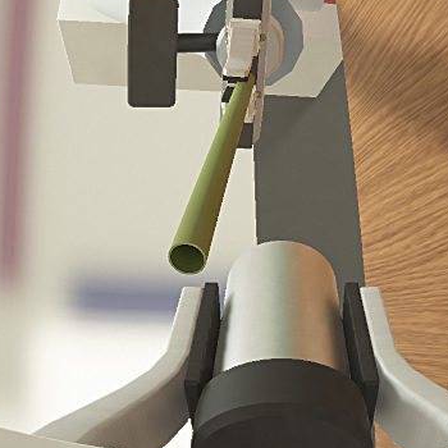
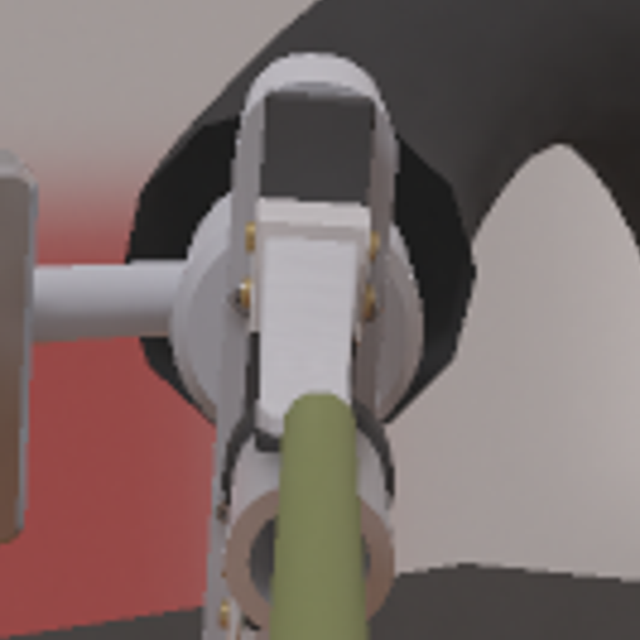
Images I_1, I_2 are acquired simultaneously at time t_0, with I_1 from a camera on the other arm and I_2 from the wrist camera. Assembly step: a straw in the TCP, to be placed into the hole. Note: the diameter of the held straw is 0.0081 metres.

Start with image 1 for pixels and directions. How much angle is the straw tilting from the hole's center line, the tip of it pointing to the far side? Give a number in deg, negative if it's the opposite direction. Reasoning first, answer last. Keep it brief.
Tip at [187, 258]
50 mm back along its center line: [217, 165]
If it were straight, that would be at [215, 166]
The difference has a component of 1.7 px to the near side
At about 3.11 px/mm, that's 1.7 / 3.11 = 0.5 mm
Its rear end leans asin(0.5 / 50) = 1° that way, so its tip points to the far side
Final answer: 1
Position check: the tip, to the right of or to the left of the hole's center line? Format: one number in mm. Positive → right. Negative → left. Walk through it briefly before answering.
Tip at [187, 258], hole at [281, 286]
Gap along the axis ≈ 8.4 mm
Pushed straight in, it lands at [180, 281]
Its miss has a component of 101.2 px left
Scale that way ≈ 5.26 px/mm
Offset = 101.2 / 5.26 = 19.2 mm
Final answer: -19.2
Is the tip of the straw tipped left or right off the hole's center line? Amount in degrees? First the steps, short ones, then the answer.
Tip at [187, 258]
50 mm back along its center line: [217, 165]
If it were straight, that would be at [215, 166]
The difference has a component of 2.0 px right
At about 3.38 px/mm, that's 2.0 / 3.38 = 0.6 mm
Its rear end leans asin(0.6 / 50) = 1° that way, so its tip points left
Final answer: 1° left
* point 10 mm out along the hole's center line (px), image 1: [281, 258]
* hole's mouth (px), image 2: [309, 563]
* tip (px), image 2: [319, 425]
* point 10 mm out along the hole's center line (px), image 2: [309, 592]
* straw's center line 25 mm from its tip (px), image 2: [318, 496]
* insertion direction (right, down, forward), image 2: [0.00, -0.26, 0.97]
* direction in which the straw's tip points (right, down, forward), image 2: [0.01, -0.27, 0.96]
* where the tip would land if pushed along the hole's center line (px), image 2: [318, 406]
